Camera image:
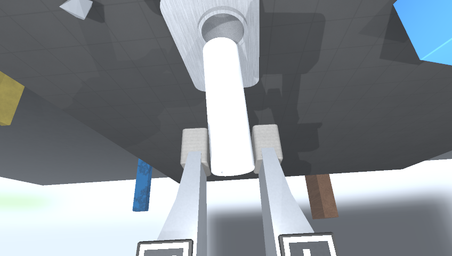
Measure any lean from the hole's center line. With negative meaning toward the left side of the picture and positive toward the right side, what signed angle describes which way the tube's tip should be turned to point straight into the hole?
+3°
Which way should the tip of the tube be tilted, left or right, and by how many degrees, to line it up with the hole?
Right, 3 degrees
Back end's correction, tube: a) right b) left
b
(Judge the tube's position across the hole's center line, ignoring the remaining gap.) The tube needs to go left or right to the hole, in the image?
Right
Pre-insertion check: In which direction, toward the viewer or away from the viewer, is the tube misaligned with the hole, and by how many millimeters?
Away from the viewer, 4.4 mm
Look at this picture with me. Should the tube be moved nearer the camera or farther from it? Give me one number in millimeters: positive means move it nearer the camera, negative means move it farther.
+4.4 mm
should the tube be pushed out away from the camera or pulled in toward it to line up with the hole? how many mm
pulled in toward the camera, 4.4 mm
